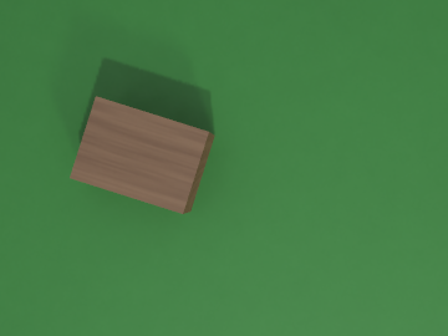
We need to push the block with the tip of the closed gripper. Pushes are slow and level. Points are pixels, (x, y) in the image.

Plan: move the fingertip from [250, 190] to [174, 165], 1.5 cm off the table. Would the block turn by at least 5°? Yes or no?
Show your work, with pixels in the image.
In the image, it goes mostly left.
The center of mass is at [145, 156].
The push's line passes through the center of mass.
Pushing left, through the center of mass, slides it with almost no turn.
Answer: No
